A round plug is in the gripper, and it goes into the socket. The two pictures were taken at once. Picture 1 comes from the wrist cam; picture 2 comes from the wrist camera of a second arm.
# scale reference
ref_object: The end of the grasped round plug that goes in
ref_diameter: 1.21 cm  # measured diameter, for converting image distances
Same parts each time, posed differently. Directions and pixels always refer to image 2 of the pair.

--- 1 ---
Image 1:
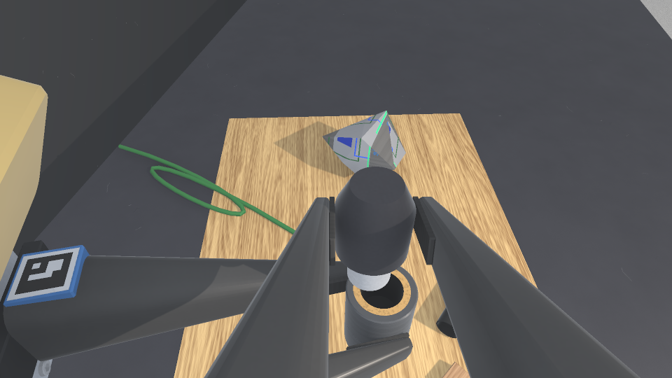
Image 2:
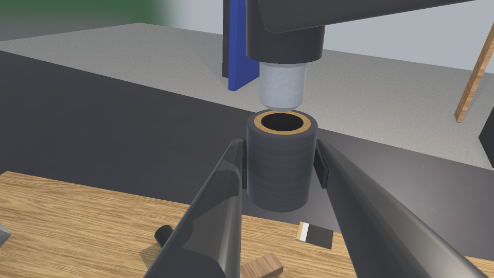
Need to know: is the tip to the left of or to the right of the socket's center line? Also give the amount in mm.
1 mm left
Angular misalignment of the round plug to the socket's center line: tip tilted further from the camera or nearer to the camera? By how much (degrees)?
0°
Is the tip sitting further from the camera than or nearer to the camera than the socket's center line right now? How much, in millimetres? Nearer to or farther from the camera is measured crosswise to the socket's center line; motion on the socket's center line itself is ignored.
4 mm nearer
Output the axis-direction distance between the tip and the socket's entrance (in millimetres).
7

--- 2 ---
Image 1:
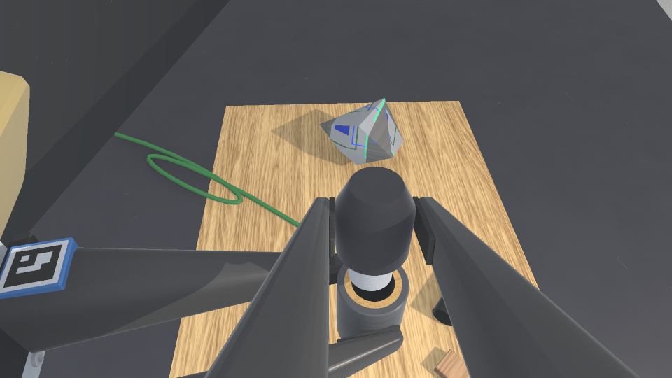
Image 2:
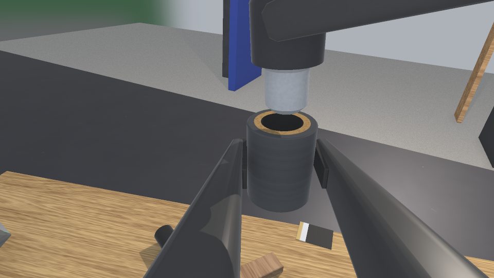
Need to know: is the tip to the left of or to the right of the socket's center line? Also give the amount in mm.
1 mm right
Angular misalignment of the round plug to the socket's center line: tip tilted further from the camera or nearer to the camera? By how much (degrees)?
1° further
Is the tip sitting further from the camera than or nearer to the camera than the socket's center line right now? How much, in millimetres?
1 mm nearer
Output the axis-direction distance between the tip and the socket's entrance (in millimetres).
5

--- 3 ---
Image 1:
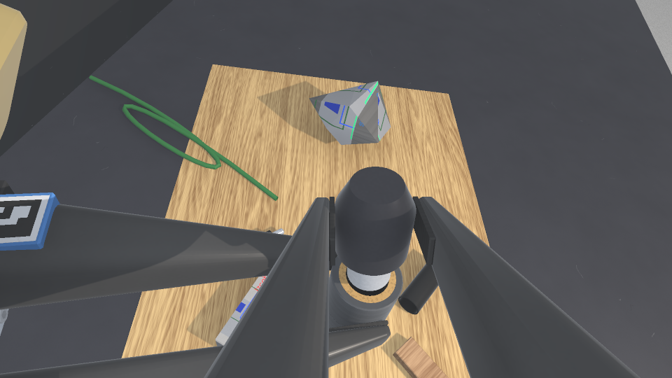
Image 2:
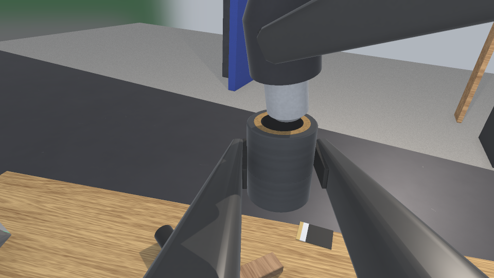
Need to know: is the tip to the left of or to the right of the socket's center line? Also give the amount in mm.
2 mm right
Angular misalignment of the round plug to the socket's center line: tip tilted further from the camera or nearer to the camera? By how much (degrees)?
8° further
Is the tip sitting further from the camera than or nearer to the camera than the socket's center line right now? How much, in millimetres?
1 mm nearer
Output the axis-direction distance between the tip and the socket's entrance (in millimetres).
3

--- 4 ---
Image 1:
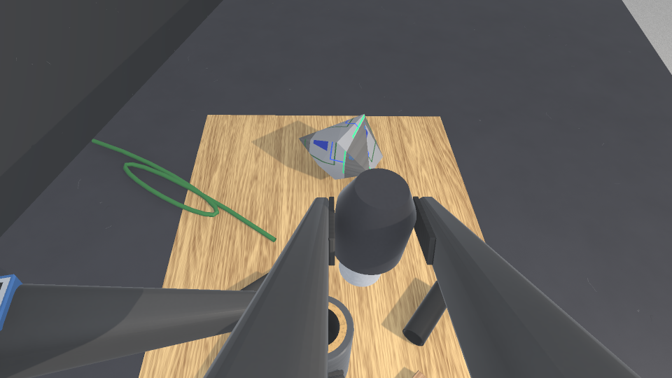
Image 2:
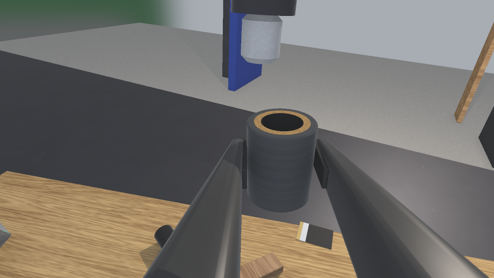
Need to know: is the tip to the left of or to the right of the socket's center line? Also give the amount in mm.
8 mm left
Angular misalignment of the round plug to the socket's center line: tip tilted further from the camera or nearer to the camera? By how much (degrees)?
3° nearer
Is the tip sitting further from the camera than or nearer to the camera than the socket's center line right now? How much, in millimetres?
13 mm further
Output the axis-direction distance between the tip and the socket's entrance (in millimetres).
15
